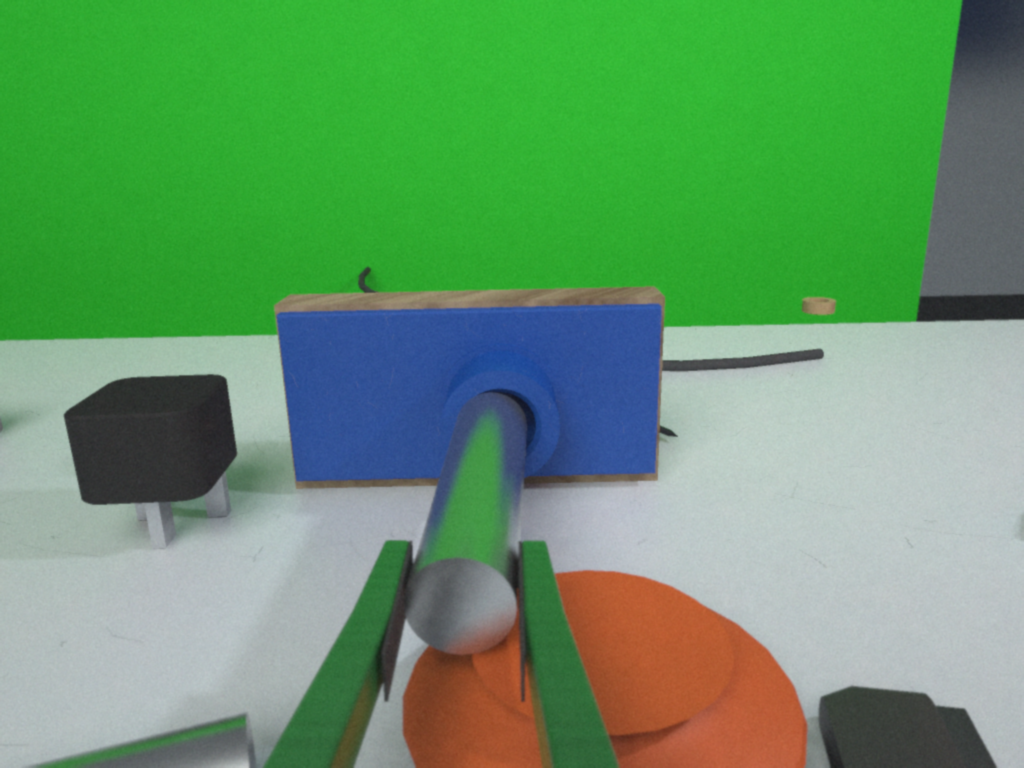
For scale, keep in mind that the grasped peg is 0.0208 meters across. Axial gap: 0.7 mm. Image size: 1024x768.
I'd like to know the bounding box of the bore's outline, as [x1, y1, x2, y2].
[464, 393, 535, 461]

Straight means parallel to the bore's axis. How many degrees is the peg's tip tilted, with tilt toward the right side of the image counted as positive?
2.6°

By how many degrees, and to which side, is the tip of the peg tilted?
2.6° to the right

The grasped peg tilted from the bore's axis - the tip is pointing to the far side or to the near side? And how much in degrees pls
1.3 degrees to the near side

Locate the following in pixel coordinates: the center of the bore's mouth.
(500,428)

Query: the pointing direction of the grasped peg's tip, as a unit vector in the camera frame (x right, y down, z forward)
[0.04, -0.32, 0.95]

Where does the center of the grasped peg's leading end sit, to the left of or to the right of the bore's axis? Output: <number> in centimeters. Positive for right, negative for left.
-0.25

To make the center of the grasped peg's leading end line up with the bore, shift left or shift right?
right

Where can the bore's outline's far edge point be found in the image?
(498,461)

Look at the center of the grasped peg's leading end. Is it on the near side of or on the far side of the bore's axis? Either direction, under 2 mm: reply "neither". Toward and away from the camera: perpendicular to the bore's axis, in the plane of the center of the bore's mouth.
neither

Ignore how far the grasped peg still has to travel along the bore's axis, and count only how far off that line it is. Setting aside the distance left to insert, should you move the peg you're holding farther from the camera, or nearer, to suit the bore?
Farther

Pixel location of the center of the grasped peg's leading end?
(491,425)

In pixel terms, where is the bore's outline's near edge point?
(501,393)

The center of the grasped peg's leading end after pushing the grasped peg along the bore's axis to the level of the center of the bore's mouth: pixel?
(491,425)

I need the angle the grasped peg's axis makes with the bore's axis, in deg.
2.9
